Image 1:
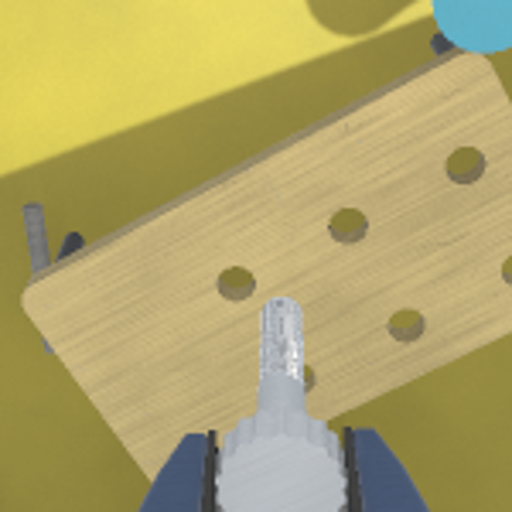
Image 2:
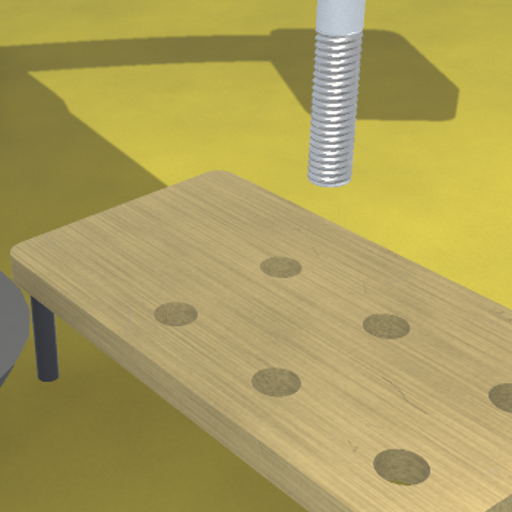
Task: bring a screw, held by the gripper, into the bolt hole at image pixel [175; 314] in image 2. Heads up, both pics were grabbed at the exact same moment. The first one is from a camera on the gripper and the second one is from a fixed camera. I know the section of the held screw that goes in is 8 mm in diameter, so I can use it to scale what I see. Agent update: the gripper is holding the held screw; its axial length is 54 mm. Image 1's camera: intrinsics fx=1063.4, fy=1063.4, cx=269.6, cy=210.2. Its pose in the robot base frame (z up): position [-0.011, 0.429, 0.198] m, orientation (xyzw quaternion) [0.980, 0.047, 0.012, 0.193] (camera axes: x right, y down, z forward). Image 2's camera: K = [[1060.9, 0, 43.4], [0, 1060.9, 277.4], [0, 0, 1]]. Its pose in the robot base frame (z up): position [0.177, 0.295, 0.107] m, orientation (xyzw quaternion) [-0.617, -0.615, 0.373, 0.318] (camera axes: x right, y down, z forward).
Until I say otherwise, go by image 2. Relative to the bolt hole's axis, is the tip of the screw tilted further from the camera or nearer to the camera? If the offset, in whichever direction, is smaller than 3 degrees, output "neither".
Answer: neither
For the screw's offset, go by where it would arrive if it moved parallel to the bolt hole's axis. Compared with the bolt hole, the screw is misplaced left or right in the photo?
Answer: Right
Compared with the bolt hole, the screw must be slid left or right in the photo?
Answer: Left
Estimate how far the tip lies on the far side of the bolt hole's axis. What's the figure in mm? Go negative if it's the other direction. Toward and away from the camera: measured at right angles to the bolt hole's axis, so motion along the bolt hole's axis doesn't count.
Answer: 10.8
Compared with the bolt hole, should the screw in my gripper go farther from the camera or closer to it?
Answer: It should go closer to the camera.
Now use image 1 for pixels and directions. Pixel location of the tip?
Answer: [281, 313]
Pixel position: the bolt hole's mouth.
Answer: [297, 379]
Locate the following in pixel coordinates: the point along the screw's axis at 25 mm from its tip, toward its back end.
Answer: [281, 383]
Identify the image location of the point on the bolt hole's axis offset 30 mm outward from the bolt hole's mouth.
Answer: [302, 459]
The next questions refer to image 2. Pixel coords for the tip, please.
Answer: [329, 178]
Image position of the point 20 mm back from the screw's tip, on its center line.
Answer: [336, 73]
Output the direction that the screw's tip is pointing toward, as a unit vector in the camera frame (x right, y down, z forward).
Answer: [0.07, 0.86, 0.50]
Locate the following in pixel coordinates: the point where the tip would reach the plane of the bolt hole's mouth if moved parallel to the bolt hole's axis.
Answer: [320, 289]
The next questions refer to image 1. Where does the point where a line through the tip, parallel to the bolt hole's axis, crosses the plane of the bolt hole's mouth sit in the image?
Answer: [280, 261]
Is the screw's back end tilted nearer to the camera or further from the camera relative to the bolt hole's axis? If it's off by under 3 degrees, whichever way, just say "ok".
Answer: ok
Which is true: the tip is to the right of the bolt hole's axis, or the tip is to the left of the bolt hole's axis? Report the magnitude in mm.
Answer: 2.6 mm left
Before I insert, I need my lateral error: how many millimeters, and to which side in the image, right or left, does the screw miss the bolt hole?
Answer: 2.6 mm, left
